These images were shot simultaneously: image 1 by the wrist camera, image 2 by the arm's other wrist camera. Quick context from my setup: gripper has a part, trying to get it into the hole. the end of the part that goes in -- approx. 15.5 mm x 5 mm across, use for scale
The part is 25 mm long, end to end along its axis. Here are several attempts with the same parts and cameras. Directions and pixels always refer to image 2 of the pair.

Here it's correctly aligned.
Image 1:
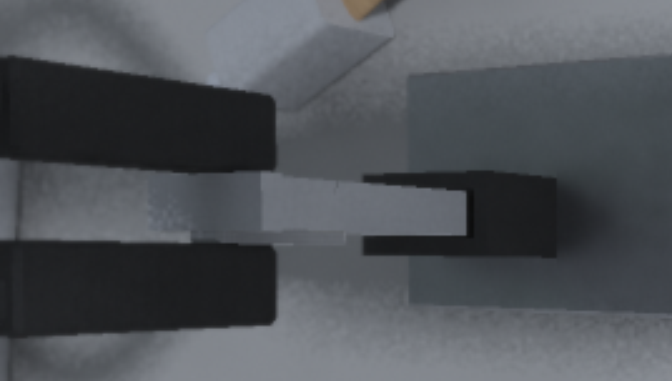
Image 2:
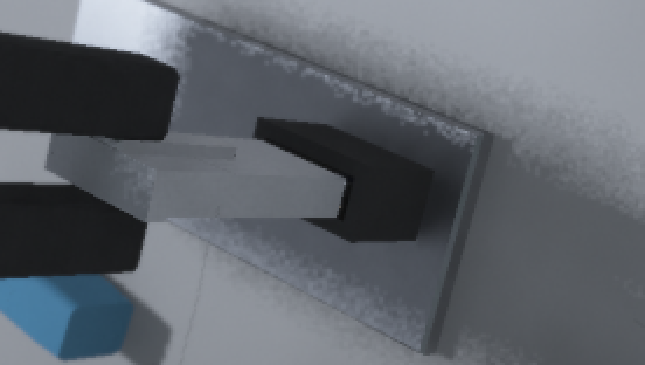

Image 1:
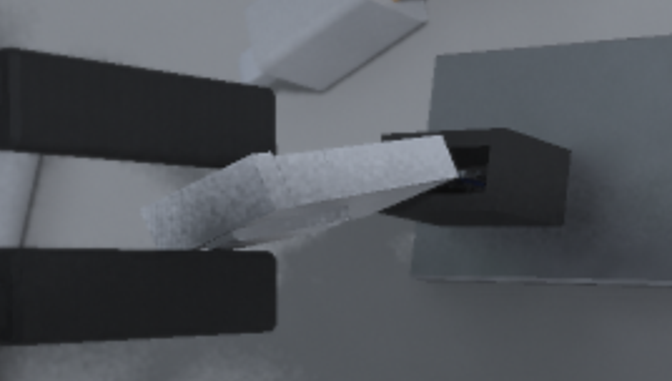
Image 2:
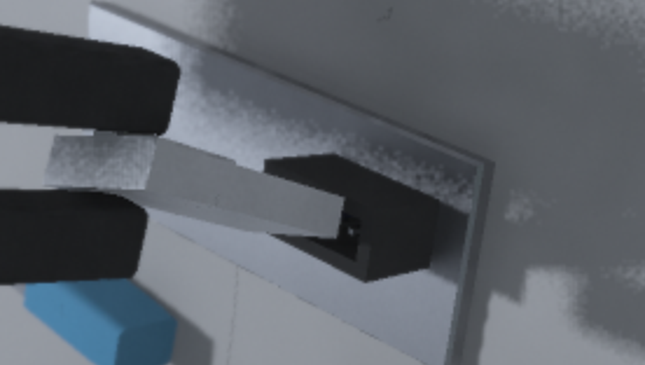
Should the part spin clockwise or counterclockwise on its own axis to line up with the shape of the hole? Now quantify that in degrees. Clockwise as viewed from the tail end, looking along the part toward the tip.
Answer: 17° clockwise
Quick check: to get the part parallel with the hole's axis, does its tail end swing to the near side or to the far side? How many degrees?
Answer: 4° to the far side
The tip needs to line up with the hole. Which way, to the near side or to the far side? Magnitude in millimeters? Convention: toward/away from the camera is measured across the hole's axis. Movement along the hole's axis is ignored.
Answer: 2 mm to the far side
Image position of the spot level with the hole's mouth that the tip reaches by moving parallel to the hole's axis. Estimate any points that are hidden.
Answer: (320, 212)
